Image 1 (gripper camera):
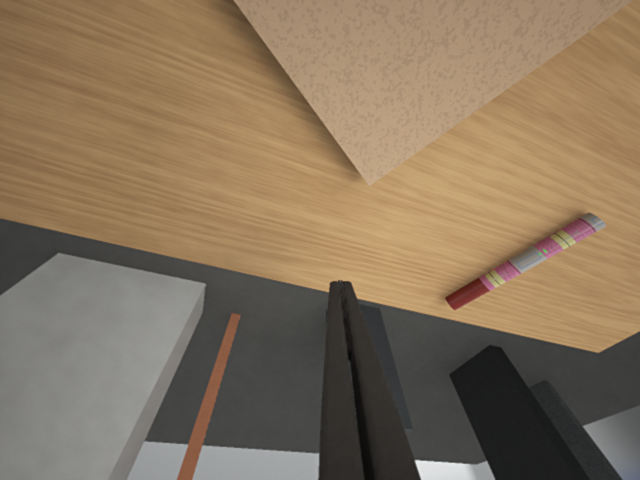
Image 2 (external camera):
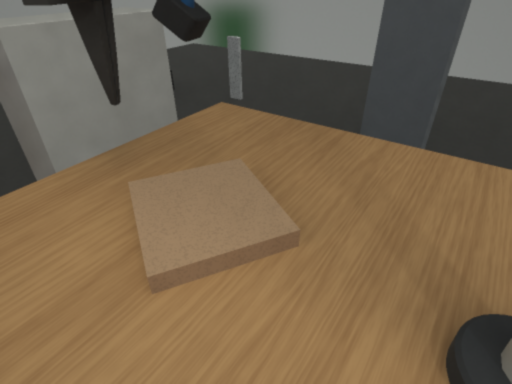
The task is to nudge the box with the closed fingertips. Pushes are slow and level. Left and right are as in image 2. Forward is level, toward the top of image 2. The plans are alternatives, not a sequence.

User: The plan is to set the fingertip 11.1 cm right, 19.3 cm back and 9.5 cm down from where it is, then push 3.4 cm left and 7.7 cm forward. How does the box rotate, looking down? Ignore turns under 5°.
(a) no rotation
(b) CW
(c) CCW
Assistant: b

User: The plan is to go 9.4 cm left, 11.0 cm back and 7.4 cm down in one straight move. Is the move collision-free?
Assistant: Yes.

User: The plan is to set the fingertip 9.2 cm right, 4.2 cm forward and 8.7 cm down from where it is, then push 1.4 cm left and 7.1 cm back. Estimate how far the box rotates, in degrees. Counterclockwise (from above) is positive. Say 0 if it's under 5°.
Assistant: 9

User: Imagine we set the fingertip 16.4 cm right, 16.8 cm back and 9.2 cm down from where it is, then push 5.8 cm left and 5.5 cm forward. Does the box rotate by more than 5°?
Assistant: Yes

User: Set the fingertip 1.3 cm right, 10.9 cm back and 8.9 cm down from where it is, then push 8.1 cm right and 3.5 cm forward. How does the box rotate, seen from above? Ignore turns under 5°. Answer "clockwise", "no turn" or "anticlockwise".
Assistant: no turn

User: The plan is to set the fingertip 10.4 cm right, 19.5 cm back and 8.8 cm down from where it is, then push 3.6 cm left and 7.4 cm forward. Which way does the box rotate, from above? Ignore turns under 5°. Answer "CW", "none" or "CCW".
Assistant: CW

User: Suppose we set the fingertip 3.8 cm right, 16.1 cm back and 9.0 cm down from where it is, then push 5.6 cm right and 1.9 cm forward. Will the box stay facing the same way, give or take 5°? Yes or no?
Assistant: No

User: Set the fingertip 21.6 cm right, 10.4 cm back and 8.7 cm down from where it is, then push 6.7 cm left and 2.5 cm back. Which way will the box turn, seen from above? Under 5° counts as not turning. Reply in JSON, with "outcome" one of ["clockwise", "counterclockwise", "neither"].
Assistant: {"outcome": "clockwise"}
